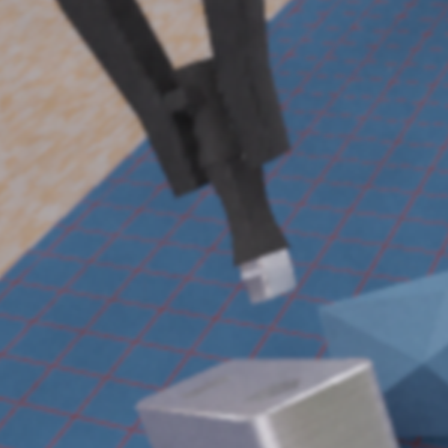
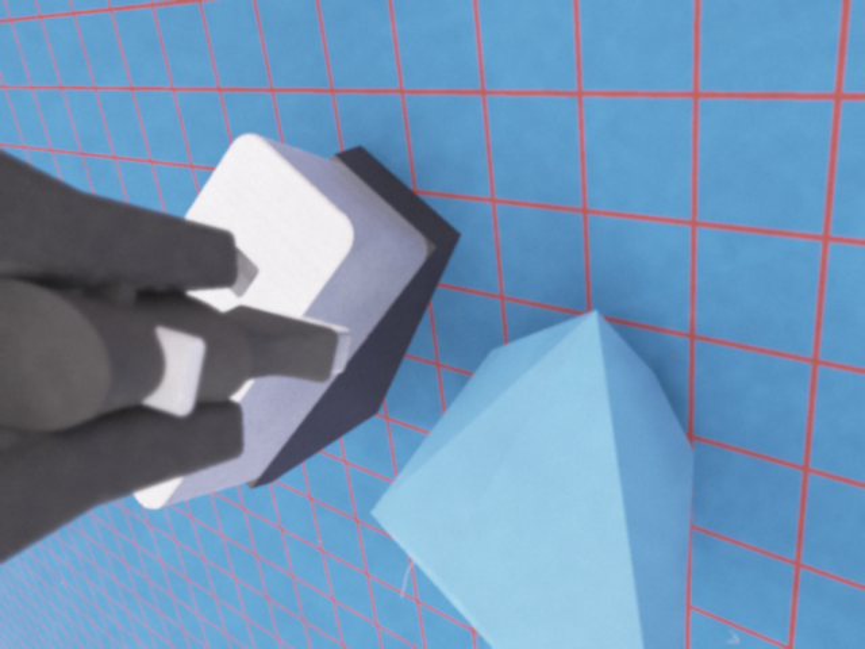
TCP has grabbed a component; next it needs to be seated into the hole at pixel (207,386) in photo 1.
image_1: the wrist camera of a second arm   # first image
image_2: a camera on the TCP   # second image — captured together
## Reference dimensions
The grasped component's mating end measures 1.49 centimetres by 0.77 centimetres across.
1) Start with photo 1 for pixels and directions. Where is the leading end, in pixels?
(274, 295)
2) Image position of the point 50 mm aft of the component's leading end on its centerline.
(220, 120)
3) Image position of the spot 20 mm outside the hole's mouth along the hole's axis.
(181, 318)
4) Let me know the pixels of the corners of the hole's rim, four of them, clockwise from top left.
(177, 397), (224, 375), (236, 376), (189, 398)
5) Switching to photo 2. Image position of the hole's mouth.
(227, 261)
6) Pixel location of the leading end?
(312, 341)
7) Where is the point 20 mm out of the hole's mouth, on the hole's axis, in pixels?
(159, 254)
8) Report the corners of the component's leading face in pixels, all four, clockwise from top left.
(281, 311), (352, 330), (343, 371), (273, 351)
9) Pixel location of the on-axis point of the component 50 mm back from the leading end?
(115, 349)
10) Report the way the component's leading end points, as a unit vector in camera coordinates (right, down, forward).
[0.34, -0.02, 0.94]
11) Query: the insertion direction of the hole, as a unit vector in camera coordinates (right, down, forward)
[0.40, -0.02, 0.91]
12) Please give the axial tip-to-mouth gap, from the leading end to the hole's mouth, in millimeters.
15 mm
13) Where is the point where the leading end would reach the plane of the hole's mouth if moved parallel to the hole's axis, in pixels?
(353, 339)
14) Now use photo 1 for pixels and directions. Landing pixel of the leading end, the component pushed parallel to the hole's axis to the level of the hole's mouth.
(290, 343)
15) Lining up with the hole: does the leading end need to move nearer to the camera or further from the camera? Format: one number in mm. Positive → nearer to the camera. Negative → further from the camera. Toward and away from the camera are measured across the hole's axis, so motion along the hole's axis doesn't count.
+20
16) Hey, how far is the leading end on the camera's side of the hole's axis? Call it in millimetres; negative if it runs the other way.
-20
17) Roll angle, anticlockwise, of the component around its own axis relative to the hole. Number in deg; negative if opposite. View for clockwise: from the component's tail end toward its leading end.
+27
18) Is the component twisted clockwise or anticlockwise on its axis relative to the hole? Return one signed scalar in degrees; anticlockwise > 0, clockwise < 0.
+27
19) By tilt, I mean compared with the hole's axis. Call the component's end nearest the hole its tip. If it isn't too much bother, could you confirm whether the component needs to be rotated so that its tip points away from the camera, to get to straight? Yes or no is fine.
Yes
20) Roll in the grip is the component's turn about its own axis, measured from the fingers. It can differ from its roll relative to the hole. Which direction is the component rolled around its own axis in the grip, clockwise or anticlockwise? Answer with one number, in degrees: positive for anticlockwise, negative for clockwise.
-16
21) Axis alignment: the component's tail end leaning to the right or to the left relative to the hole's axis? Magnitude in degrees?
Right, 2°
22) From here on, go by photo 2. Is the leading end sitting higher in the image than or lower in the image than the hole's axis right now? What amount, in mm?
Lower, 14 mm
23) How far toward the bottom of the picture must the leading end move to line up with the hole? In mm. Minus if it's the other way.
-14
